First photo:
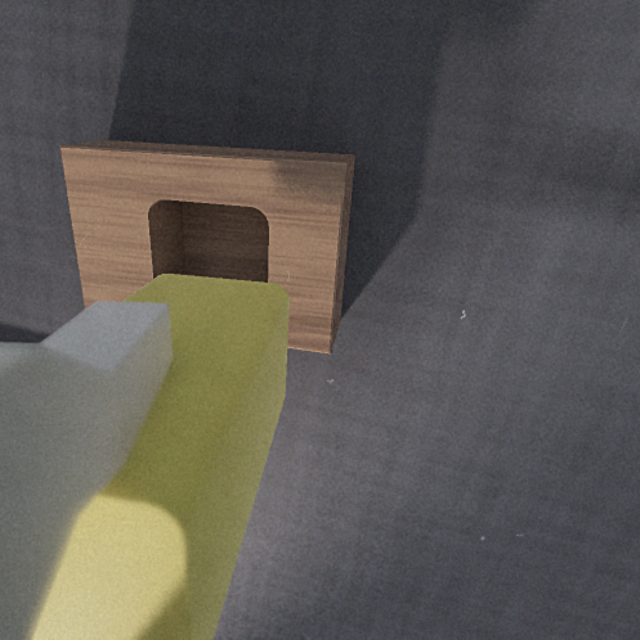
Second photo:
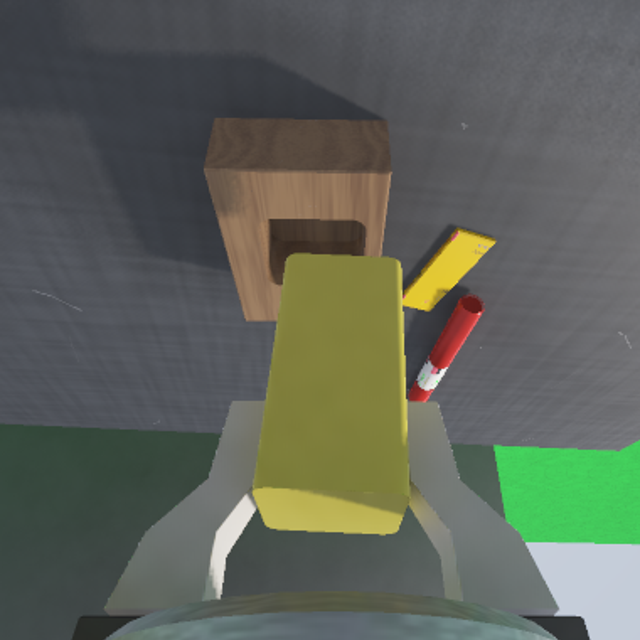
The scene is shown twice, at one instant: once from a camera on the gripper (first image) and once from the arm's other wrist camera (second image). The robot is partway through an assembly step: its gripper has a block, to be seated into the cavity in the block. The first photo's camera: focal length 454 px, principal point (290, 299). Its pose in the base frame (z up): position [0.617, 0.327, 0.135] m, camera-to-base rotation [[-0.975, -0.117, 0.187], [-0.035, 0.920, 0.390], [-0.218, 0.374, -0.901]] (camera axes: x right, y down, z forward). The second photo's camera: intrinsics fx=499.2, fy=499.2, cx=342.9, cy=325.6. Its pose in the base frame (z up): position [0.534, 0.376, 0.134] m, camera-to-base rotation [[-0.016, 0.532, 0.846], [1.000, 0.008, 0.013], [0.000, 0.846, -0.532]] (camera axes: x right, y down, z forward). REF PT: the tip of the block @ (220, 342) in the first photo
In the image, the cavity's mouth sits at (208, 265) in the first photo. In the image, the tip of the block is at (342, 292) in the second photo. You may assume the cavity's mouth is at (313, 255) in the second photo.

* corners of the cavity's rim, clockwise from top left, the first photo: (146, 198), (269, 208), (267, 328), (156, 313)
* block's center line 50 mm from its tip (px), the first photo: (107, 509)
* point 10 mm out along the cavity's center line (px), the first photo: (193, 276)
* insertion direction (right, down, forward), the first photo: [0.22, -0.37, 0.90]
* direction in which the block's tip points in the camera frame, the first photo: [0.15, -0.34, 0.93]
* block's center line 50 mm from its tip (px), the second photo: (333, 458)
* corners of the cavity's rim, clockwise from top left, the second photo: (256, 218), (367, 219), (361, 286), (268, 285)
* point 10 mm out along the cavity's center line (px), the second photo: (312, 278)
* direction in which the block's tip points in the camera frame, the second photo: [0.04, -0.81, 0.59]
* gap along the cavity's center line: 24.7 mm
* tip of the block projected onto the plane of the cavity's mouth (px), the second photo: (342, 229)
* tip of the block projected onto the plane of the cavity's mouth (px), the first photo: (251, 302)

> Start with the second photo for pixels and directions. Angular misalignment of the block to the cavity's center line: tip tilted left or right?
right

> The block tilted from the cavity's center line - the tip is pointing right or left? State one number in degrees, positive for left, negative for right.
-2

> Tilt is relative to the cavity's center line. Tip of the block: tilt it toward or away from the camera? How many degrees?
Toward, 4°

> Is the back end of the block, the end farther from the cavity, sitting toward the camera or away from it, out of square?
Toward the camera

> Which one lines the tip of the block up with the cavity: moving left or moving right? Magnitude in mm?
left, 9.3 mm

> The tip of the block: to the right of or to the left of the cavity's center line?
right

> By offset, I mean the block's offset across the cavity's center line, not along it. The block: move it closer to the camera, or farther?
Farther

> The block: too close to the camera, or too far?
Too close

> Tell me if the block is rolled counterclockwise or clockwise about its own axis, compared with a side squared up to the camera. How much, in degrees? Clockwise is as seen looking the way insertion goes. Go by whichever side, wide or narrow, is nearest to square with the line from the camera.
counterclockwise, 1°

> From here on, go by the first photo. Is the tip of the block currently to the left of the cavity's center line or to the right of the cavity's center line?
right

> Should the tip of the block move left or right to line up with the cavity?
left
